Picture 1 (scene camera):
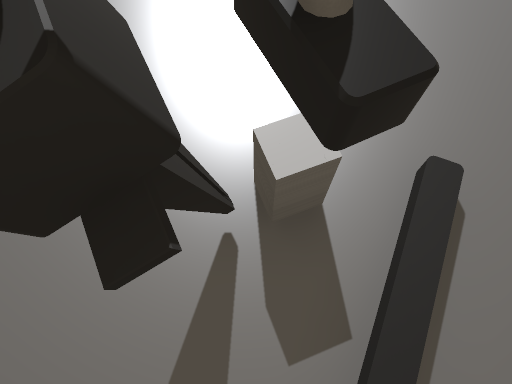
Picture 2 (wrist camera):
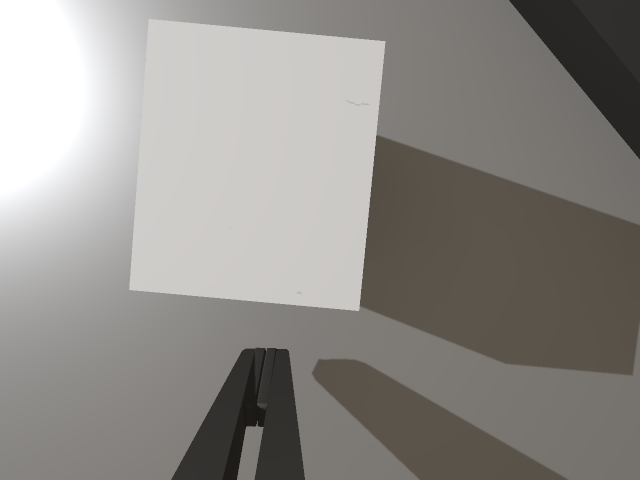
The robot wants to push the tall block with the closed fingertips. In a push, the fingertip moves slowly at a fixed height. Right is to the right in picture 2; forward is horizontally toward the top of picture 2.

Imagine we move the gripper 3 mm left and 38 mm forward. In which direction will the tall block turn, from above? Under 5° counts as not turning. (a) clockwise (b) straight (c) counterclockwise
a

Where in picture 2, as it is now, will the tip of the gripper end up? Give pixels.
(254, 190)

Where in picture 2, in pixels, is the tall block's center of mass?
(276, 182)
